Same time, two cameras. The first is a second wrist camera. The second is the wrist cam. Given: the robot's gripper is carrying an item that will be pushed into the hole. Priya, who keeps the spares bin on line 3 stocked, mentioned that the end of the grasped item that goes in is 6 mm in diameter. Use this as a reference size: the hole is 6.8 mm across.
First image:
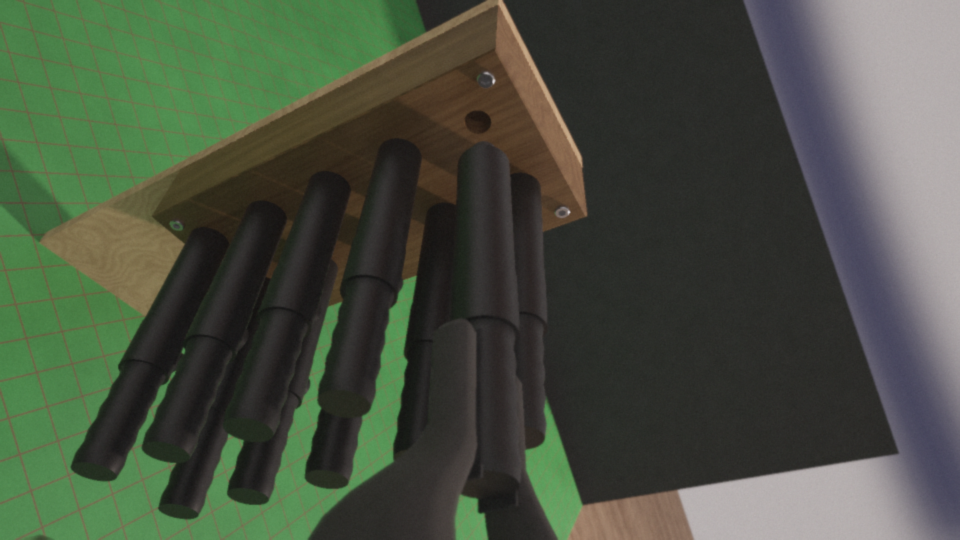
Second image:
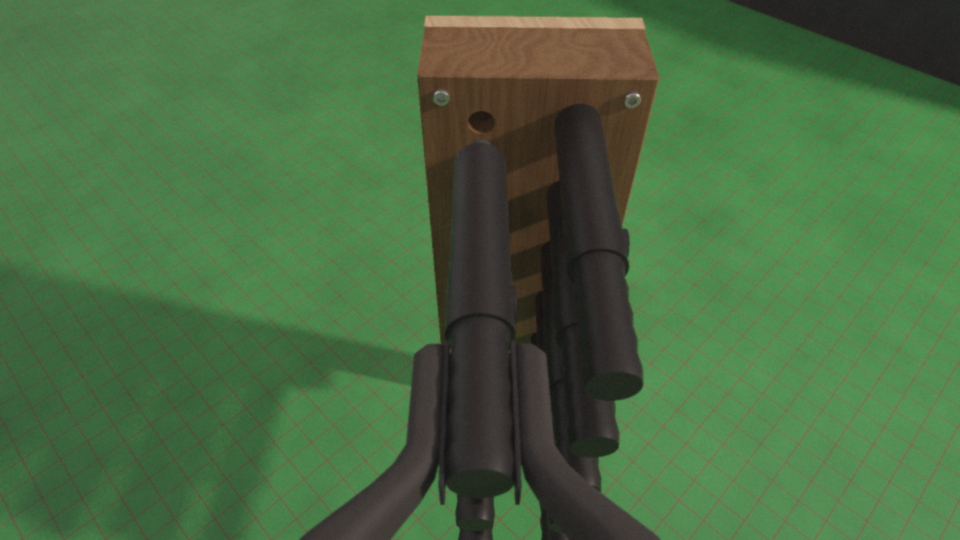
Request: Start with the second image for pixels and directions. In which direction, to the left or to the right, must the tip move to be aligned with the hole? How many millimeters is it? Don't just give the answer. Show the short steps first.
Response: Tip at [479, 149], hole at [481, 122]
Gap along the axis ≈ 13.8 mm
Pushed straight in, it lands at [481, 114]
Its miss has a component of 0.4 px to the left
Scale that way ≈ 4.02 px/mm
Offset = 0.4 / 4.02 = 0.1 mm
Final answer: 0.1 mm right

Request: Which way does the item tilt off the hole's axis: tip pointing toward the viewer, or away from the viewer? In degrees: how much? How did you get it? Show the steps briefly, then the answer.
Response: If it were straight, the item would be seen about 38° from end-on
It's seen about 36° from end-on
Its rear end leans 38 - 36 = 2° toward the viewer, so its tip points away from the viewer
Final answer: 2° away

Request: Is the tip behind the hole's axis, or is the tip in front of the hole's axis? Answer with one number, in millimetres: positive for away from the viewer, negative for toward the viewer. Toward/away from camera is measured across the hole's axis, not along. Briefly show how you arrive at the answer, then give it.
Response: The second image: tip at [479, 149], hole at [481, 122]
The first image: tip at [483, 151], hole at [477, 122]
Let g be the gap along the axis, d the offset away from the second image's camera, and s the offset to the right in the second image
s ≈ -0.1 mm
In the second image it looks 6.1 mm out along the axis: 0.58 g + 0.81 d = 6.1
In the first image it looks 1.9 mm across the axis (right is positive): -0.86 d + 0.52 s = 1.9
Solving: g = 13.7 mm, d = -2.3 mm
Final answer: -2.3

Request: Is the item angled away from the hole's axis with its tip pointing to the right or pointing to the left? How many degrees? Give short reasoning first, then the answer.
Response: Tip at [479, 149]
50 mm back along its center line: [479, 318]
If it were straight, that would be at [473, 324]
The difference has a component of 6.2 px to the right
At about 5.63 px/mm, that's 6.2 / 5.63 = 1.1 mm
Its rear end leans asin(1.1 / 50) = 1° that way, so its tip points to the left
Final answer: 1° left
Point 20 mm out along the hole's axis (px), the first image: [473, 171]
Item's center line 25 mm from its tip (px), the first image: [484, 224]
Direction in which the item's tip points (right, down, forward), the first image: [0.00, -0.73, 0.68]
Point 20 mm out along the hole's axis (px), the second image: [479, 174]
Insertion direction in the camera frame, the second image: [0.02, -0.76, 0.66]
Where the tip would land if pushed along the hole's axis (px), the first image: [485, 118]
